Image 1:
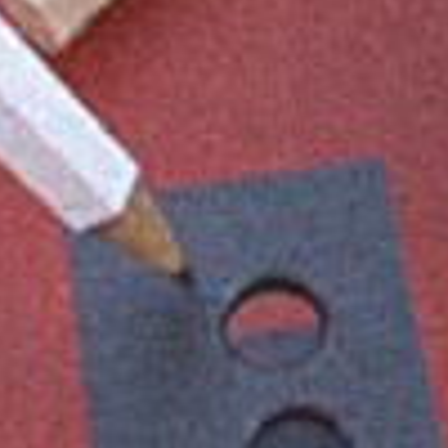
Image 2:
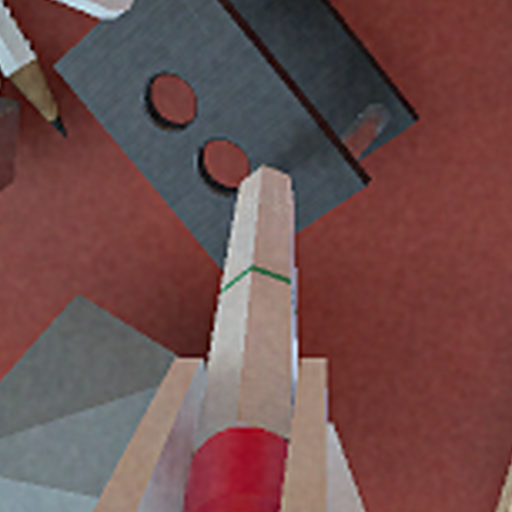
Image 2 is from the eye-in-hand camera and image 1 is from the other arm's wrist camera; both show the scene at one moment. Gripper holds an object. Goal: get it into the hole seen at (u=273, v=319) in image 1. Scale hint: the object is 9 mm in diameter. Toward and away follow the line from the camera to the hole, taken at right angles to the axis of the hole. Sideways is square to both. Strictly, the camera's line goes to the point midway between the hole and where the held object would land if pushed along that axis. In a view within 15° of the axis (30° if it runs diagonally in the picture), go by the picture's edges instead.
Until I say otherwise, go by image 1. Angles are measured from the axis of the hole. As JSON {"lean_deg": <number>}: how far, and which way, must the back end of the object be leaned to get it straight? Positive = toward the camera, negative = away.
{"lean_deg": 5}
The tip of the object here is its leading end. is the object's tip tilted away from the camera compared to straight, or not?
no
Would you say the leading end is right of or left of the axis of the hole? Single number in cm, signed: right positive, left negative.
-0.74
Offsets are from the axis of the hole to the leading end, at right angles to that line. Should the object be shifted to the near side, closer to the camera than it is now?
Yes
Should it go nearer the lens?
Yes
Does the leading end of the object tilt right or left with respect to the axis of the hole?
right
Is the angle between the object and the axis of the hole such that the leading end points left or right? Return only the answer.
right
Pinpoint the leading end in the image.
[193, 285]
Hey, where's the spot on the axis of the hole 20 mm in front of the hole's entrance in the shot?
[262, 206]
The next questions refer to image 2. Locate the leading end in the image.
[269, 169]
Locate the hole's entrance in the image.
[222, 167]
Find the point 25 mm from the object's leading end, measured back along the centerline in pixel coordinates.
[266, 202]
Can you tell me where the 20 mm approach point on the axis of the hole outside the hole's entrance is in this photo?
[173, 213]
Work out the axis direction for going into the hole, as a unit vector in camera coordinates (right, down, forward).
[0.31, -0.56, 0.77]
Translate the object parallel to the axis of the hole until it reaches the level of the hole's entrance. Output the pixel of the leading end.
[269, 168]
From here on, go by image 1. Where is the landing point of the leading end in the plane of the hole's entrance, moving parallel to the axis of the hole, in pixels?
[194, 286]
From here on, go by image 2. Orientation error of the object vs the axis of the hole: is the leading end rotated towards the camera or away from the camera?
away
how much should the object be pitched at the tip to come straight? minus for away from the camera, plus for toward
+22°
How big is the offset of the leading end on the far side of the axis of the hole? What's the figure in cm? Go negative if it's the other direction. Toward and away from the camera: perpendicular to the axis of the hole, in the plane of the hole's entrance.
-0.68
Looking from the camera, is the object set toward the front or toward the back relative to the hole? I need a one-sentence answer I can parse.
It is set toward the front.
